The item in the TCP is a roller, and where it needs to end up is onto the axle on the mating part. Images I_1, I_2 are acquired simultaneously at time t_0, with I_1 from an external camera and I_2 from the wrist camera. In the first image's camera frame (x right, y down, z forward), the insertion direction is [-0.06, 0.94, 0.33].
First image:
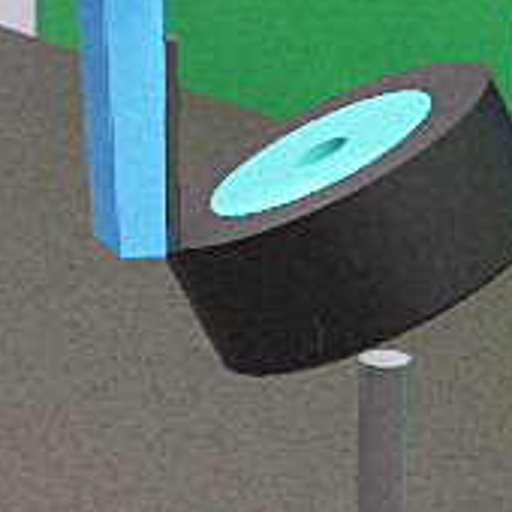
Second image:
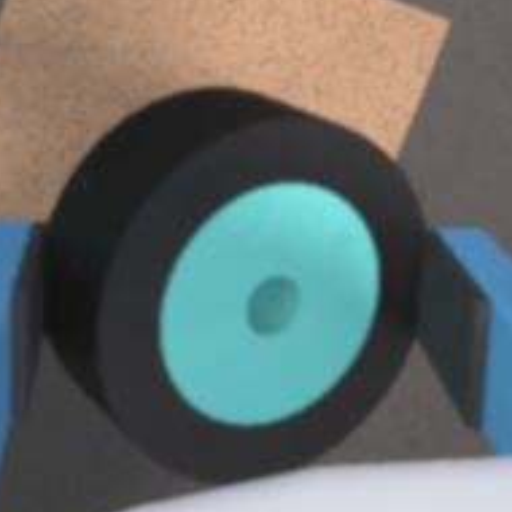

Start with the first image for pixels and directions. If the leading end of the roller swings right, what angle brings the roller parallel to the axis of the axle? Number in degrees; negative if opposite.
-28

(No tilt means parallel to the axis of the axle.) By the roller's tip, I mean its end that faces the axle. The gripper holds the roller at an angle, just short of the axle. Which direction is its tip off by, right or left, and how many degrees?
Right, 28 degrees

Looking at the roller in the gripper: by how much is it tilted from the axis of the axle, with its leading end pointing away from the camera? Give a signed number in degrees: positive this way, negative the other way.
+1

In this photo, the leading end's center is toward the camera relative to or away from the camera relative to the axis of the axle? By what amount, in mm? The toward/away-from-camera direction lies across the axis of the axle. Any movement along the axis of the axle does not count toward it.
0.5 mm toward

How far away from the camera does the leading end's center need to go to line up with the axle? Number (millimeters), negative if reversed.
+0.5
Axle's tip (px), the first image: (384, 358)
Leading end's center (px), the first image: (388, 280)
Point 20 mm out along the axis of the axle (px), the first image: (388, 220)
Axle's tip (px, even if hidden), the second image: (194, 242)
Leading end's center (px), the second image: (197, 255)
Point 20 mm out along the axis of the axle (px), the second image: (199, 272)
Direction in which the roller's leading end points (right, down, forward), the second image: [-0.42, -0.22, 0.88]
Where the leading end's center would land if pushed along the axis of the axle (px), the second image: (194, 238)
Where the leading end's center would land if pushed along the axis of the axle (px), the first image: (385, 359)

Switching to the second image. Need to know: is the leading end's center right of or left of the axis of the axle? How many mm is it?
0.0 mm
